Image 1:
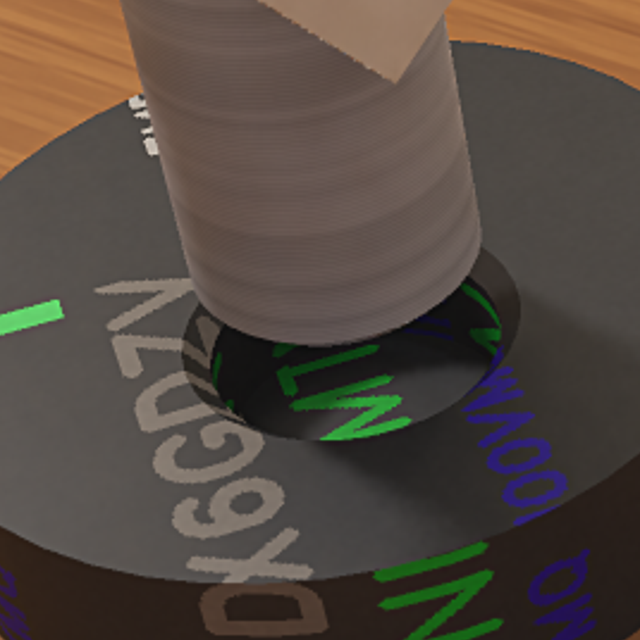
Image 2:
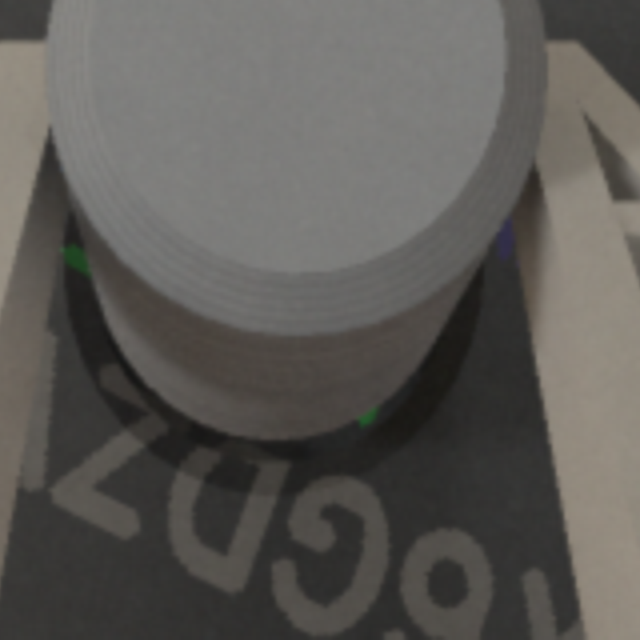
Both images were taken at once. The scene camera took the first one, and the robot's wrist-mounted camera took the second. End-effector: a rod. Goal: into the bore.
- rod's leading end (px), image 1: [340, 268]
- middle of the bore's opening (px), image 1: [352, 327]
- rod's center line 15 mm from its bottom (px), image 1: [306, 108]
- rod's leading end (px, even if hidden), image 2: [274, 233]
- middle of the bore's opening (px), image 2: [274, 251]
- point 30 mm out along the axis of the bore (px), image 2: [277, 155]
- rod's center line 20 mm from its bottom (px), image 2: [282, 168]
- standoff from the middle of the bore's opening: 6 mm
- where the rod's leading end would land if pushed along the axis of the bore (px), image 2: [274, 249]
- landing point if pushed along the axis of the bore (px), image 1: [353, 326]
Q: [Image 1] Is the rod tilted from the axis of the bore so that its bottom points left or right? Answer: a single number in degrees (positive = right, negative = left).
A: 0
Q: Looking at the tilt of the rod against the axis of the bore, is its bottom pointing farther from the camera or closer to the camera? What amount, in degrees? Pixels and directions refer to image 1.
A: 1° farther
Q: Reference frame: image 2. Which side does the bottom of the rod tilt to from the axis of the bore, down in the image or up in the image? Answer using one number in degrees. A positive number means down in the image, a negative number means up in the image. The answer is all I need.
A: 0
